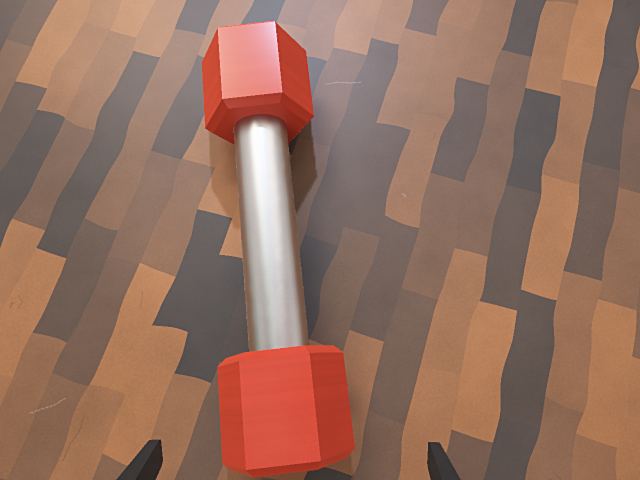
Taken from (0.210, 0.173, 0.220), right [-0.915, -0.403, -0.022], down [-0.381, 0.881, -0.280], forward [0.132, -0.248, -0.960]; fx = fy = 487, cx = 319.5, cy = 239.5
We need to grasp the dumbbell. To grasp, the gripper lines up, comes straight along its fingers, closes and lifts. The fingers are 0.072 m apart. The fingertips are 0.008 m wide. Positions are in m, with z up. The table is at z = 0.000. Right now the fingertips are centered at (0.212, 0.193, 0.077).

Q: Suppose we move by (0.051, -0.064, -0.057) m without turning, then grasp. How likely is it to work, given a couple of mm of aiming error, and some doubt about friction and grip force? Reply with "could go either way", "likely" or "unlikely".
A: likely
